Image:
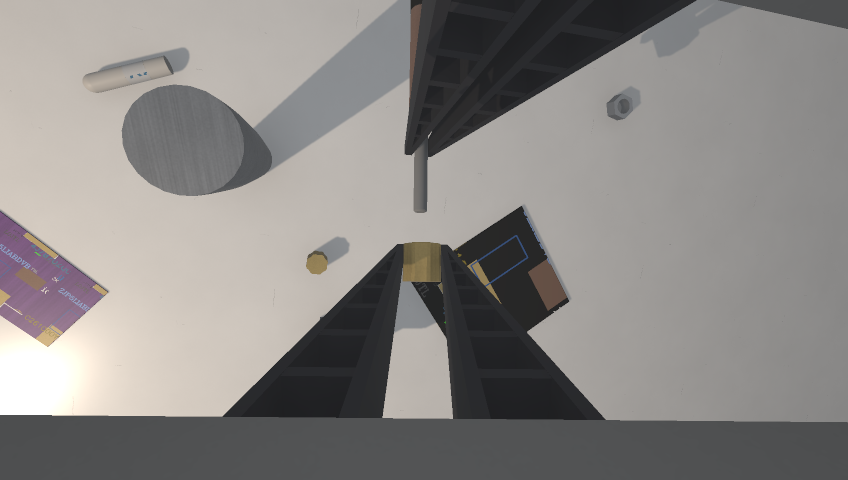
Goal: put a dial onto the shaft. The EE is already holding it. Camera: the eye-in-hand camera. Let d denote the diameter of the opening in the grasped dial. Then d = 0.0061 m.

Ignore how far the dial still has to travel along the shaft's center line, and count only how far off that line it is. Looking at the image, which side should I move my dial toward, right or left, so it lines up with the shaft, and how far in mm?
Left, 1.1 mm

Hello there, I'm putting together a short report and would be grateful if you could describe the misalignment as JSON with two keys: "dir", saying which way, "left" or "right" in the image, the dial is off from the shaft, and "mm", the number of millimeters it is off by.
{"dir": "right", "mm": 1.1}

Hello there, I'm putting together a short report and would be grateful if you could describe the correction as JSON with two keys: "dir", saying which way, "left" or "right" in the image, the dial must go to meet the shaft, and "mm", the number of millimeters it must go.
{"dir": "left", "mm": 1.1}
